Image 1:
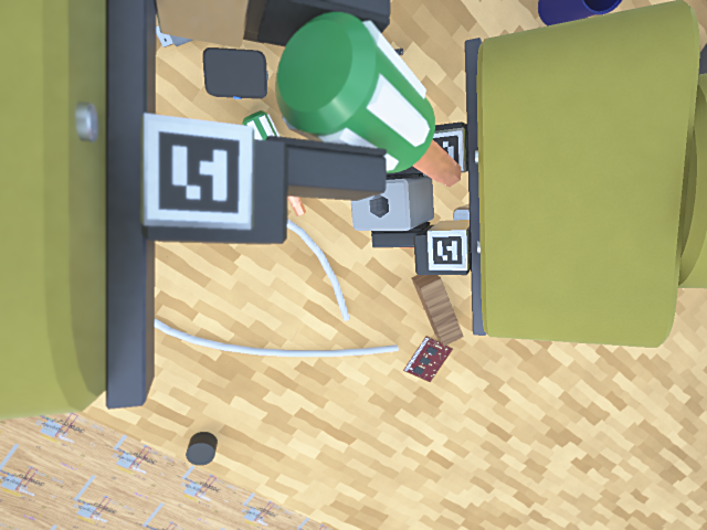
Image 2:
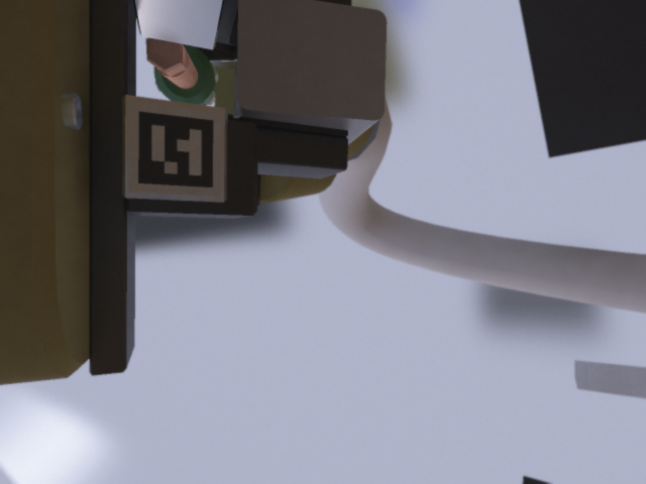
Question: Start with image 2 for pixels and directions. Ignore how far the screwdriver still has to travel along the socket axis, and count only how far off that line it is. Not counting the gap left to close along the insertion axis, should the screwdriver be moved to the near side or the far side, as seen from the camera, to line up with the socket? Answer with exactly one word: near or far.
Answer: near
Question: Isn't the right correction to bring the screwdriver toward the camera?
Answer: Yes
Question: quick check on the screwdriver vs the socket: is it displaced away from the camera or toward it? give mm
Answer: away from the camera, 15 mm
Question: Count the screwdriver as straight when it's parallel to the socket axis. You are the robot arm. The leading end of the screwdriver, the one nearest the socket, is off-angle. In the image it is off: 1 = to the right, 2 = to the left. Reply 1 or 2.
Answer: 1
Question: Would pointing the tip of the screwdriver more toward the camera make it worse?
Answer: Yes
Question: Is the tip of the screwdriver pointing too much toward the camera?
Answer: Yes
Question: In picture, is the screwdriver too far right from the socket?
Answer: No
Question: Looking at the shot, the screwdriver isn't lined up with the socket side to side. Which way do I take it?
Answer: Right
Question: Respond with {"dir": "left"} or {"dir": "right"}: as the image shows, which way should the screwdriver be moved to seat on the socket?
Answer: {"dir": "right"}
